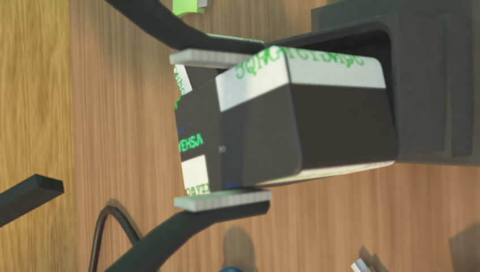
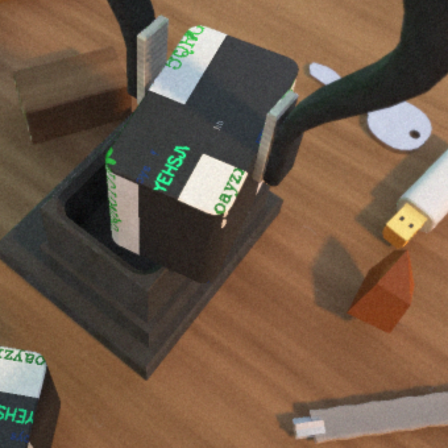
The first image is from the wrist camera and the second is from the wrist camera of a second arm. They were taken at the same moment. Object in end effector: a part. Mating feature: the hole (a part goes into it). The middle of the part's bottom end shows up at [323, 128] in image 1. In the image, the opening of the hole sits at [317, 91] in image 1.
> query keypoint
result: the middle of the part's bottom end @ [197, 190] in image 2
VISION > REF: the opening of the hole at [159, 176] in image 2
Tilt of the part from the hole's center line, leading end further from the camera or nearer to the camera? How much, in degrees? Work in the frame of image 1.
0.0°

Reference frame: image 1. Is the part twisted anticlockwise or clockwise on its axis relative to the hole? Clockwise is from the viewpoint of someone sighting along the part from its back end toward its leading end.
Anticlockwise

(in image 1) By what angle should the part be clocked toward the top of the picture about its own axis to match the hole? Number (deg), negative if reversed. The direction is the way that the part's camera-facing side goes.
-12.0

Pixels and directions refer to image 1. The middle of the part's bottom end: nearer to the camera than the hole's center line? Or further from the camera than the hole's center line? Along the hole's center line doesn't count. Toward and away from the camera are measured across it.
Nearer

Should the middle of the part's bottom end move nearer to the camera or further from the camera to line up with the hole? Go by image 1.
Further

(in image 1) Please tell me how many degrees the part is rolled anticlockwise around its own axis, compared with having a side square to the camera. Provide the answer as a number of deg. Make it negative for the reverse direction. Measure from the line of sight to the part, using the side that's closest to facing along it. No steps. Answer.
+11.8

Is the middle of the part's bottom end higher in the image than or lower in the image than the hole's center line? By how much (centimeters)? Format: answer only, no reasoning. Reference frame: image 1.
1.1 cm lower

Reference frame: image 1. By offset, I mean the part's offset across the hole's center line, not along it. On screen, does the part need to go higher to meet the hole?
Yes

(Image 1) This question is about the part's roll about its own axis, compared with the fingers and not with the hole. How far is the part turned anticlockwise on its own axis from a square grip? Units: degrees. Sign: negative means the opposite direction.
+12.0
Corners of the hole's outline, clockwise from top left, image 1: [263, 52], [386, 25], [388, 142], [265, 141]
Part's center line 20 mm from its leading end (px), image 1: [274, 129]
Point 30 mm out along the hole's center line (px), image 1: [241, 88]
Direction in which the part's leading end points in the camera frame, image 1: [0.78, -0.03, 0.62]
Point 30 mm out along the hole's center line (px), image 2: [161, 110]
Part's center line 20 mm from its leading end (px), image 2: [202, 149]
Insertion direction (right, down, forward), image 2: [-0.01, 0.59, 0.81]
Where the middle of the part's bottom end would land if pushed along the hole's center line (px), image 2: [197, 192]
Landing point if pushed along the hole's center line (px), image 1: [325, 127]
